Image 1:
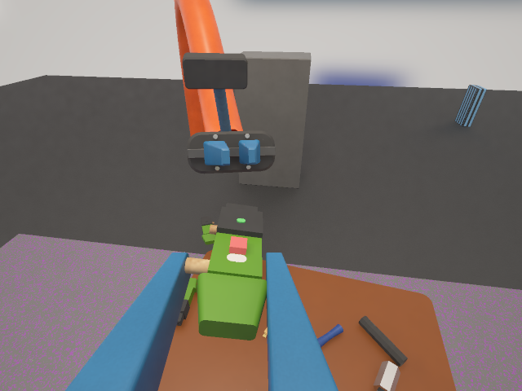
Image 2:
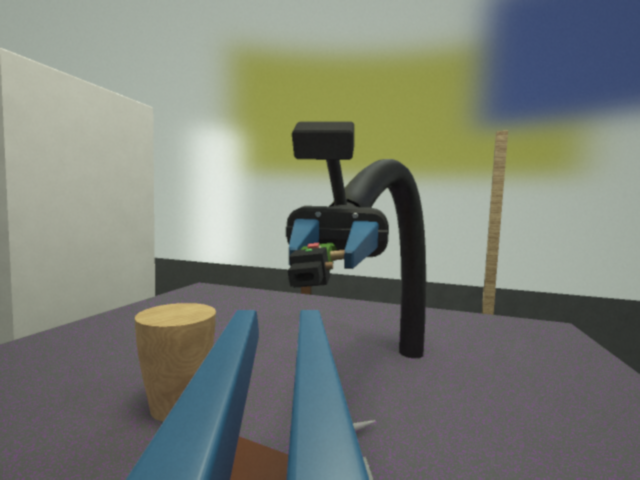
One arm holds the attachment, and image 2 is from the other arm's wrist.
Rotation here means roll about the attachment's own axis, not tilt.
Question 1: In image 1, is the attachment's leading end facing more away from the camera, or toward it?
away

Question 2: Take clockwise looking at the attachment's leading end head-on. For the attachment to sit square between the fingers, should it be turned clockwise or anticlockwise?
clockwise

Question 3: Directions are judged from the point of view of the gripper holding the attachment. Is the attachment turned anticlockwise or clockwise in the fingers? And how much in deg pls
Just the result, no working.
clockwise, 9°
